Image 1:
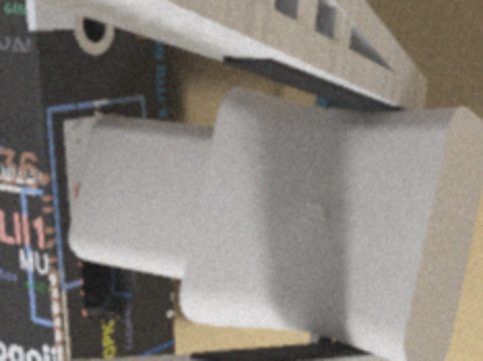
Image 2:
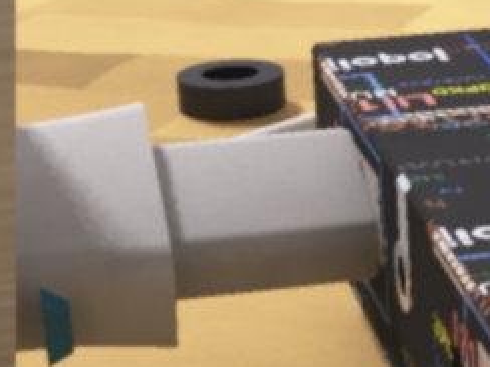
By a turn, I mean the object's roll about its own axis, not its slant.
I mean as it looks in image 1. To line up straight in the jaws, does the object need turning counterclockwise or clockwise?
Counterclockwise

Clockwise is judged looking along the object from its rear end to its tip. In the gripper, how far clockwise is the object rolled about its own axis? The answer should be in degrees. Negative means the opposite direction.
8

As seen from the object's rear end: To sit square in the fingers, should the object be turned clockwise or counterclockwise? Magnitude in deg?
Counterclockwise, 8 degrees

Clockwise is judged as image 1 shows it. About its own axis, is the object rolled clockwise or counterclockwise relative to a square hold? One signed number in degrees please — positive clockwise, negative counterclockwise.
8
